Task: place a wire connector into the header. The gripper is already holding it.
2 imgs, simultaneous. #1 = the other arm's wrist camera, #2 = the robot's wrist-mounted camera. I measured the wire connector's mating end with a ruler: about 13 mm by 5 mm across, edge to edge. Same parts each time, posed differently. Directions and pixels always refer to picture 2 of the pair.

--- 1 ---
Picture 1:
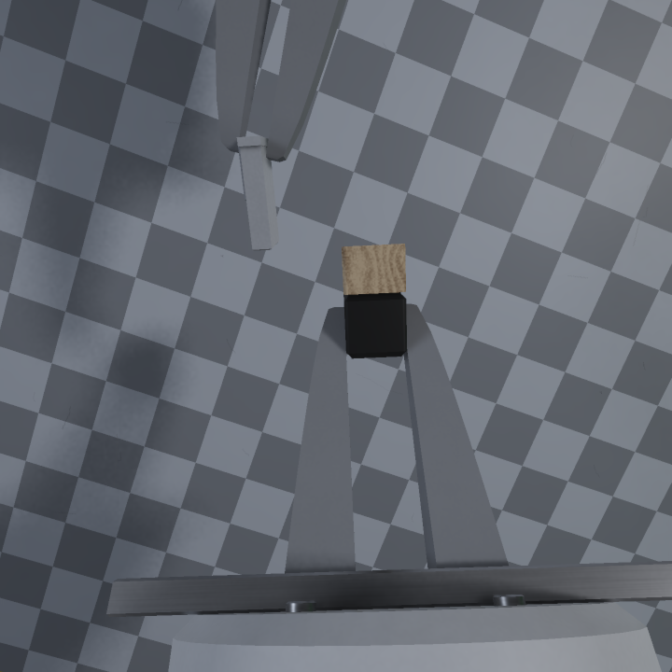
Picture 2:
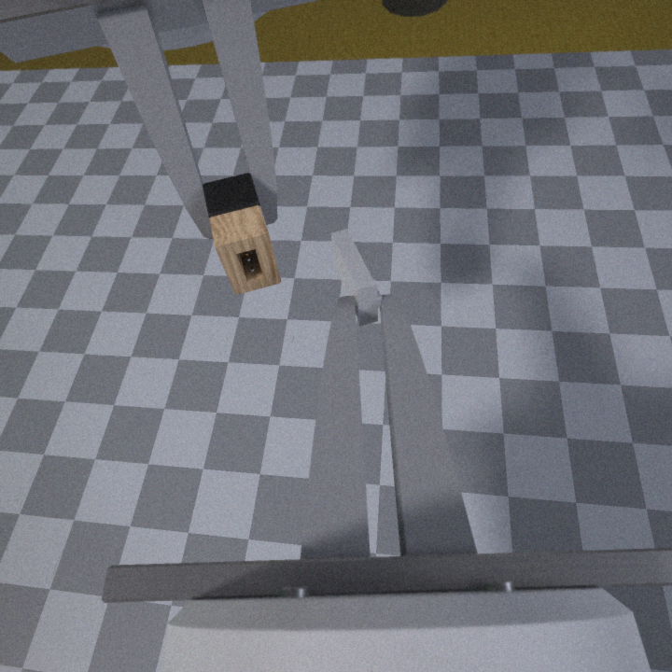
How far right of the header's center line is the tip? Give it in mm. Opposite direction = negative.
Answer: 27.7

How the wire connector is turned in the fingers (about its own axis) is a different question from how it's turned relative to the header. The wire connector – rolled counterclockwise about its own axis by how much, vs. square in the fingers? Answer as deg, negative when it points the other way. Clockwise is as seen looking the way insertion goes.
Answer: 2.8

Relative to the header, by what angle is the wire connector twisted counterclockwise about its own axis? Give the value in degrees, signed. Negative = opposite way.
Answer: -1.3

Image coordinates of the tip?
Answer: (340, 247)

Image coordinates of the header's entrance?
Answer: (250, 266)

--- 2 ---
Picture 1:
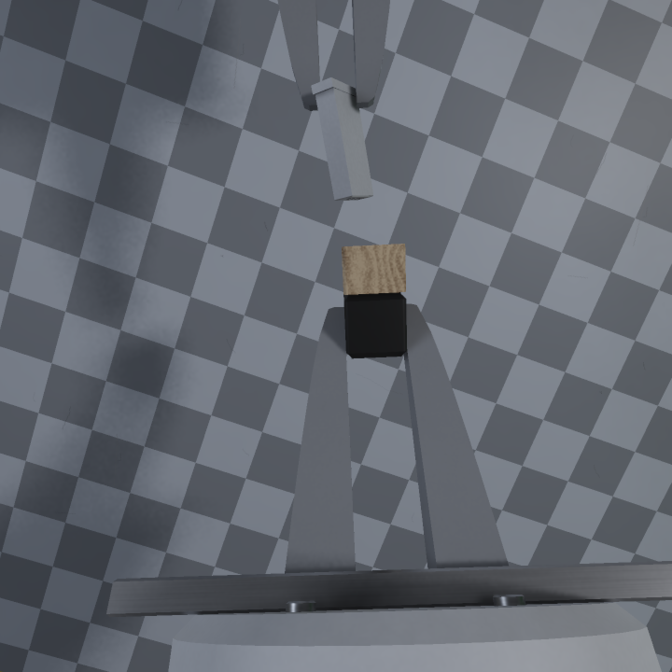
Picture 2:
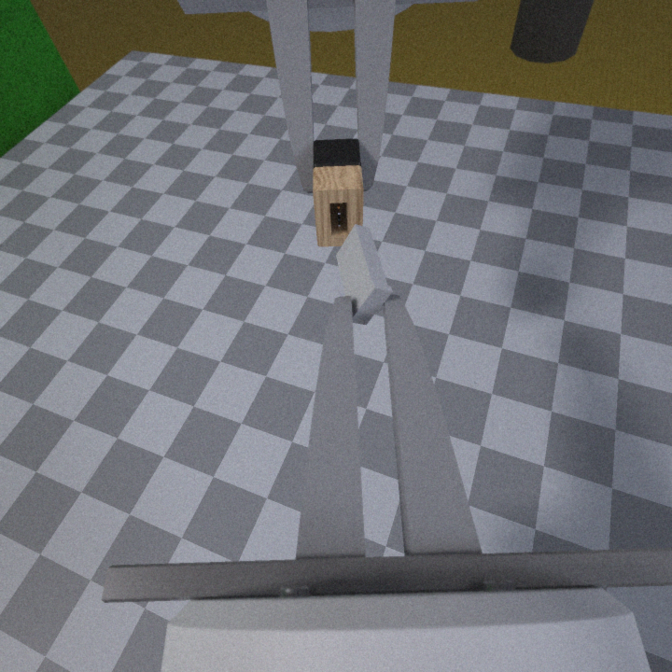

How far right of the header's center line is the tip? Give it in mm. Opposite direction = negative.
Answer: 3.8

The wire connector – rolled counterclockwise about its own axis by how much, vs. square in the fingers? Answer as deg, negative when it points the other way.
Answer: -27.8

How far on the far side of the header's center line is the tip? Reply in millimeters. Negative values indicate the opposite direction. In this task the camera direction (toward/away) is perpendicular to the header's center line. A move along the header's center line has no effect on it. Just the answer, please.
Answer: -1.7

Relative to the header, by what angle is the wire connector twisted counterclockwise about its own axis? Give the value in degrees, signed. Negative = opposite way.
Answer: -28.0

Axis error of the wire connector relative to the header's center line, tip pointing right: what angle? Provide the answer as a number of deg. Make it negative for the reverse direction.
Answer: -8.1

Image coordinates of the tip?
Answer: (352, 241)

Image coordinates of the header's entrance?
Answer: (339, 219)

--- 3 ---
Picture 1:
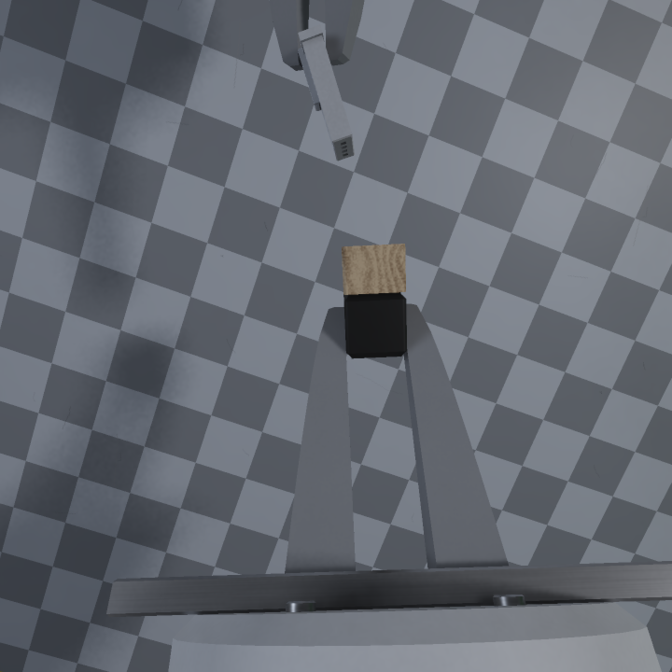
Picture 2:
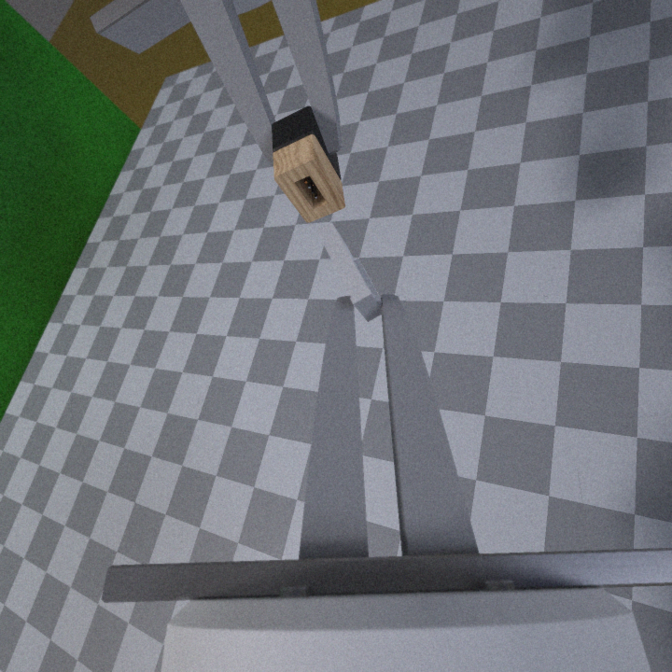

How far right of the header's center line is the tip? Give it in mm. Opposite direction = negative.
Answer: 4.7

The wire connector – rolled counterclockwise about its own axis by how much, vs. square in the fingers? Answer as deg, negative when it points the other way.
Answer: 19.3

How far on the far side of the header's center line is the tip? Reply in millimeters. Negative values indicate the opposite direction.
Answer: -4.5

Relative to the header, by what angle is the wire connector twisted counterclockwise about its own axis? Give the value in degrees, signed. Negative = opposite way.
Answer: -2.7

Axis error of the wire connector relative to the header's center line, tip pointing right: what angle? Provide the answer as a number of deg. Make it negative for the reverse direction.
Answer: -17.0

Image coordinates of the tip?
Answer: (331, 237)

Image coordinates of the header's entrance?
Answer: (311, 193)
